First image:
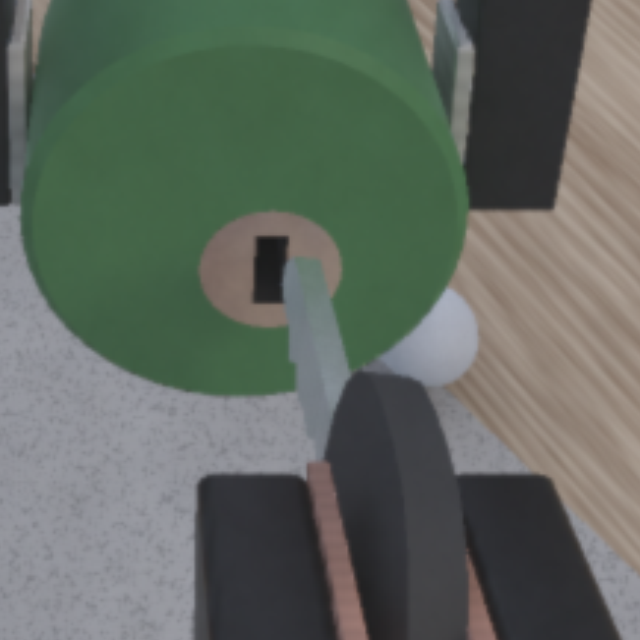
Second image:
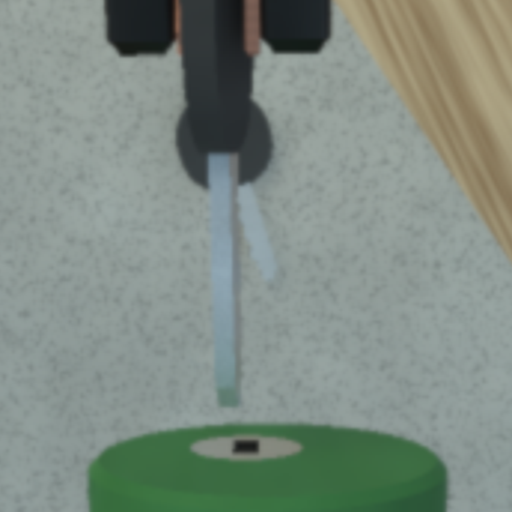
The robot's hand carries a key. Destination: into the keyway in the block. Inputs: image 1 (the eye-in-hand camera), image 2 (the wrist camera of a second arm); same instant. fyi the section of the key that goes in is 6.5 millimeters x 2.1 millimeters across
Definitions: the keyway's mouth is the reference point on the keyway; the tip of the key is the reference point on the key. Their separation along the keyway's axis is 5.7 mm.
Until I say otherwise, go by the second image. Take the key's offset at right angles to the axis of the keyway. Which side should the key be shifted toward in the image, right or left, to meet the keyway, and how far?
Right, 2 mm

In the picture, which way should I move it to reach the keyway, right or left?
right

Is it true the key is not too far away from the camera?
Yes

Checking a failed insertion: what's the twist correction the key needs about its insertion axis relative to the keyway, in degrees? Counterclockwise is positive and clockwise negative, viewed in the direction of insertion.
7°

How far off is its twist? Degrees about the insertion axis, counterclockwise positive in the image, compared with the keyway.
-7

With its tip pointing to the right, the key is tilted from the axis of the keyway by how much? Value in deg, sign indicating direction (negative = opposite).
1

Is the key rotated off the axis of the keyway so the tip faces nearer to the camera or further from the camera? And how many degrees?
further, 9 degrees

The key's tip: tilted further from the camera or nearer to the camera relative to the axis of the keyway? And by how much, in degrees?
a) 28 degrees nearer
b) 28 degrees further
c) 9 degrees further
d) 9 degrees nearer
c
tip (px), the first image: x=296, y=275
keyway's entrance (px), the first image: x=270, y=269
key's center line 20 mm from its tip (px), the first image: x=328, y=415
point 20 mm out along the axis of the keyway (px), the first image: x=290, y=436
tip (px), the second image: x=230, y=404
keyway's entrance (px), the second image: x=246, y=447
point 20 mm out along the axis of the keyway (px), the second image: x=245, y=267
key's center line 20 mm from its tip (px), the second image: x=225, y=220
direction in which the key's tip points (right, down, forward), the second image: [0.02, 0.92, 0.39]
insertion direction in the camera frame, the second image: [0.00, 0.97, 0.24]
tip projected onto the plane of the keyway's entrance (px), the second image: x=230, y=455
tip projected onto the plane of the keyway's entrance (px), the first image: x=290, y=233

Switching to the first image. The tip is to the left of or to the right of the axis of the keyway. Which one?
right

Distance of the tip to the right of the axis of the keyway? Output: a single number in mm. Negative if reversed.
2
